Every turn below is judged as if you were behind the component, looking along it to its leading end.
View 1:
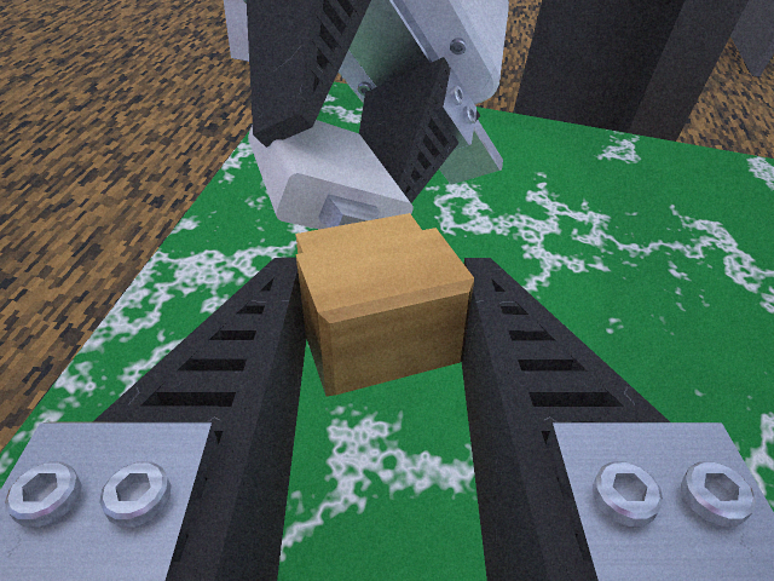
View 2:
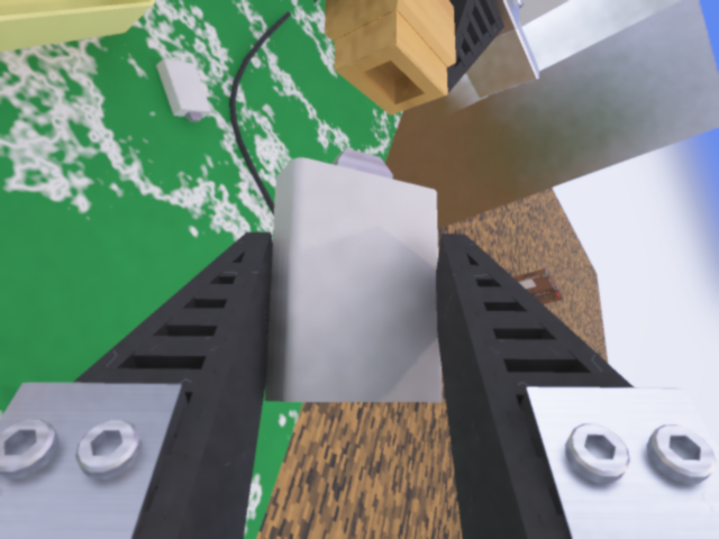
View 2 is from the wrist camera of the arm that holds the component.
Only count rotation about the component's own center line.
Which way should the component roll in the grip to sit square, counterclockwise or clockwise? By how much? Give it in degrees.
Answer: Counterclockwise, 28°
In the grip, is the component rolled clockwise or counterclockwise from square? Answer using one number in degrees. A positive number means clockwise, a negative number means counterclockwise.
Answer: 28
